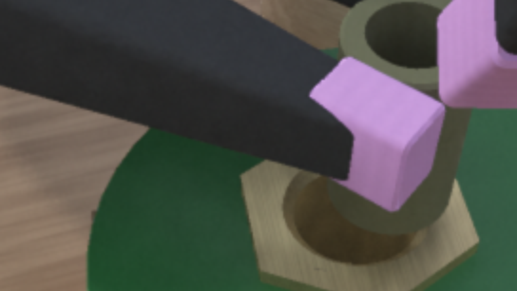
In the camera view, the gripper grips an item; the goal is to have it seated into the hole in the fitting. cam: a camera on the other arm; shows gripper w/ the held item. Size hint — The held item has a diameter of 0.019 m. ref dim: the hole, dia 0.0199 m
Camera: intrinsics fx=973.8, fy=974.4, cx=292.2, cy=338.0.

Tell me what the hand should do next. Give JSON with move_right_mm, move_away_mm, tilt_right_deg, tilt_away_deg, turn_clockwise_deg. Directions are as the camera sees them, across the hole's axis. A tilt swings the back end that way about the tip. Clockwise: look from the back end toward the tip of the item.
{"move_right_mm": -4.4, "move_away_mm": -1.3, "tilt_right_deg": -1, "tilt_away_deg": 2, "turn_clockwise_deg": 0}
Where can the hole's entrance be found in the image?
(357, 207)
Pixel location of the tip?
(388, 185)
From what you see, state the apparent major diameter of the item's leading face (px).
124 px
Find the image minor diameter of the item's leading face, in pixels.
93 px
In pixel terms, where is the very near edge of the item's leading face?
(383, 234)
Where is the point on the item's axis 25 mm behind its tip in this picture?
(409, 58)
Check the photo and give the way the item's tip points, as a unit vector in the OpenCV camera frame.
[-0.03, 0.54, 0.84]
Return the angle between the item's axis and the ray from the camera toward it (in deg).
42°
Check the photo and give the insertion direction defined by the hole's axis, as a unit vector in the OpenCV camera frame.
[-0.02, 0.56, 0.83]
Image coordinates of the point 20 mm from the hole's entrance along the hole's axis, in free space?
(367, 110)
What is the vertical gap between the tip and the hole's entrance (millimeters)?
4.3 mm
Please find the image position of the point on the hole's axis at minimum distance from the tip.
(359, 188)
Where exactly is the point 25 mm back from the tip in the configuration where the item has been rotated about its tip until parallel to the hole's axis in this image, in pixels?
(408, 54)
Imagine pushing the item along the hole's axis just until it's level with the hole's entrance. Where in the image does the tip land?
(386, 204)
